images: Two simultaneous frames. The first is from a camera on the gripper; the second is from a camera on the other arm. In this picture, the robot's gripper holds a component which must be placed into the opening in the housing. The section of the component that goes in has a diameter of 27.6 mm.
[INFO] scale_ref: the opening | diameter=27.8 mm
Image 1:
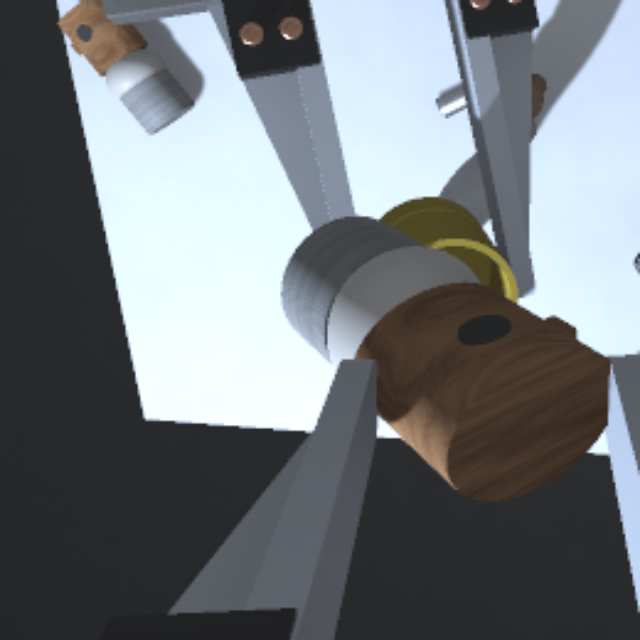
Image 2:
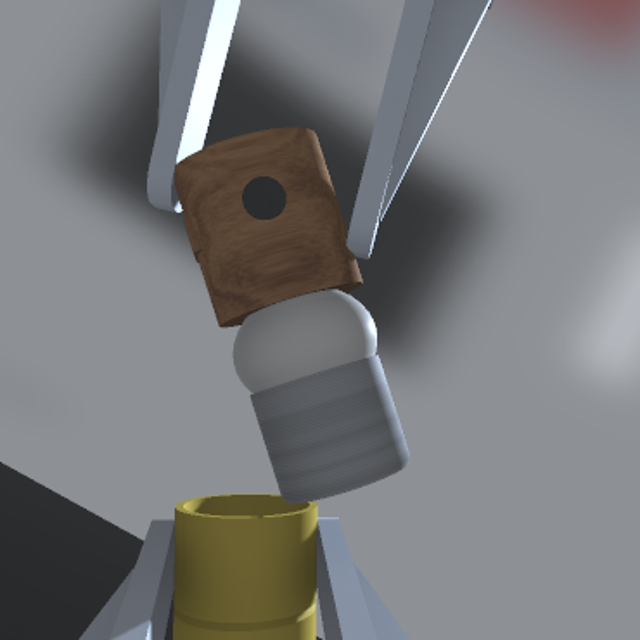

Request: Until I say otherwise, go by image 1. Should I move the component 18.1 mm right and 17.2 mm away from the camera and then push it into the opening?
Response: No. Swing the component's rear end 17.6° left and 5.0° toward the camera, pivoting on its leading end. Then make that move, and slide it straight in.
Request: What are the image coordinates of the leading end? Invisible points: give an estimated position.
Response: (346, 279)
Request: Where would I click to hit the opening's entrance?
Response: (449, 305)
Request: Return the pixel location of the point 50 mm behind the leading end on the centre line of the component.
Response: (469, 372)
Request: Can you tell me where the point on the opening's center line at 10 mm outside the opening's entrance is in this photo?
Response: (458, 323)
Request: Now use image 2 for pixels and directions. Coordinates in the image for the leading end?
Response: (347, 481)
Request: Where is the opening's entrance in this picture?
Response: (247, 504)
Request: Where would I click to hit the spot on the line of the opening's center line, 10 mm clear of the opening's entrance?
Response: (247, 459)
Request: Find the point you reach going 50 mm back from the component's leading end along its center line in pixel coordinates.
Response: (274, 249)
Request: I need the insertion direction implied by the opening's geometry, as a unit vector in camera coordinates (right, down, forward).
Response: [-0.01, 1.00, -0.01]
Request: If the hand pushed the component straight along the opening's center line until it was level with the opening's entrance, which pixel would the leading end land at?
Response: (347, 515)
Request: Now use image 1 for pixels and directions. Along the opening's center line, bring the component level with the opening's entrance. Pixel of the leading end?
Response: (343, 267)
